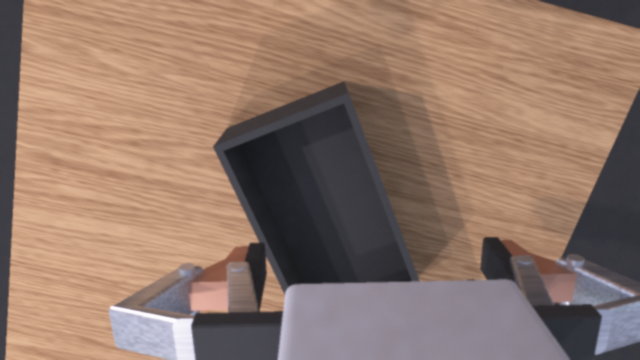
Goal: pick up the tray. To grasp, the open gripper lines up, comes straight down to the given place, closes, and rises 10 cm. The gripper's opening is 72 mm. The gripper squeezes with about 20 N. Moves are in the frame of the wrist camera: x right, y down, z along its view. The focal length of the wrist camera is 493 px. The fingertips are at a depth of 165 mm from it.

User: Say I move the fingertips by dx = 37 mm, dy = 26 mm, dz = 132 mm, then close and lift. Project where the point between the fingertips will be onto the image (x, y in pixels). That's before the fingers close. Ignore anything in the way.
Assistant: (411, 264)

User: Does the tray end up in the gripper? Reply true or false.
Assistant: true
